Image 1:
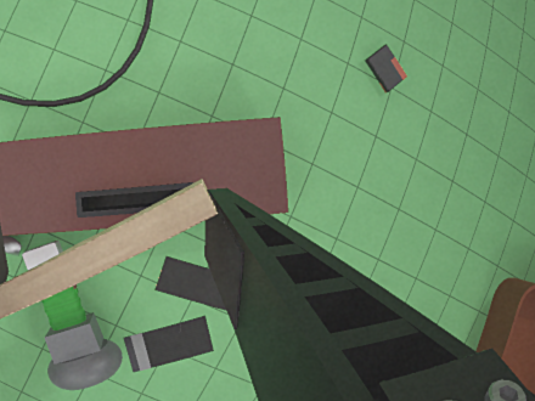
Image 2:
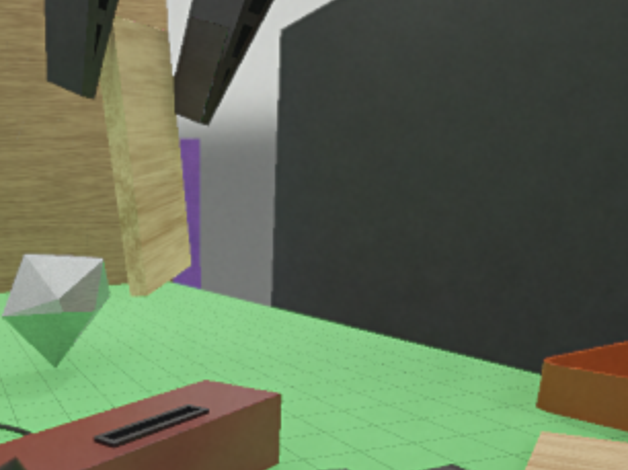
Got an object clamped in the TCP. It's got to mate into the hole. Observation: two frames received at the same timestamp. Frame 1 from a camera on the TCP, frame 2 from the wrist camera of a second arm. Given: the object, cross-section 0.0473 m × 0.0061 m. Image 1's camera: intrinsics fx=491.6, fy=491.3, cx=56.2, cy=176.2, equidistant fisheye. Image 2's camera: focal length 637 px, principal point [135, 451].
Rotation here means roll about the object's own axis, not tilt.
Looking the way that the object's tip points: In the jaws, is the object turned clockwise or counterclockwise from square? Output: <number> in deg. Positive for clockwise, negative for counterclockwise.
-23
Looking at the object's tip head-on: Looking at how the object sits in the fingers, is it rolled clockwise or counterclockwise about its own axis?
clockwise
